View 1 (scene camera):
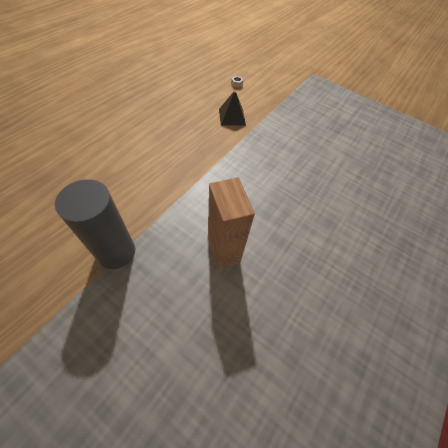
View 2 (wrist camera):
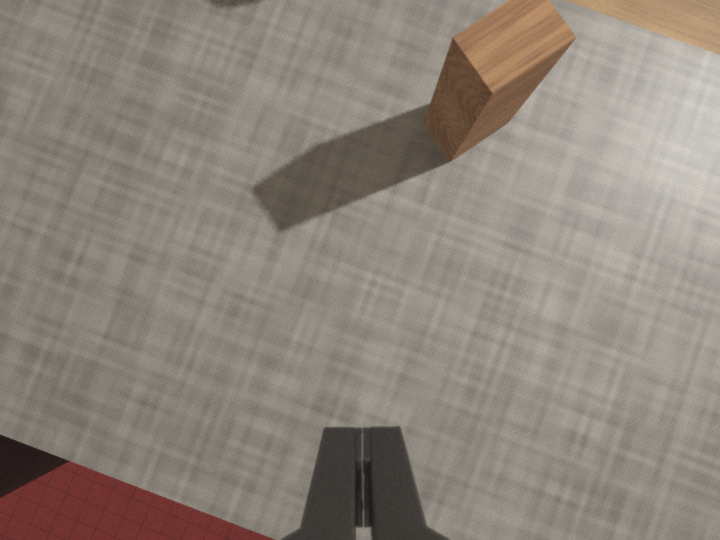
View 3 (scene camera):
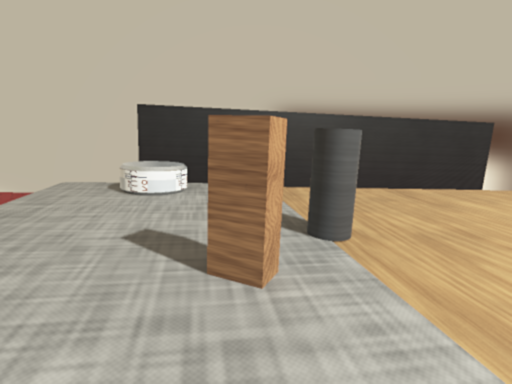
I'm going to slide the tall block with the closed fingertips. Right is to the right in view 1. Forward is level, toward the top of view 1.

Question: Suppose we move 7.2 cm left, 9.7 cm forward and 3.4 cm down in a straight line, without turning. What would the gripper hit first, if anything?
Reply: Nothing
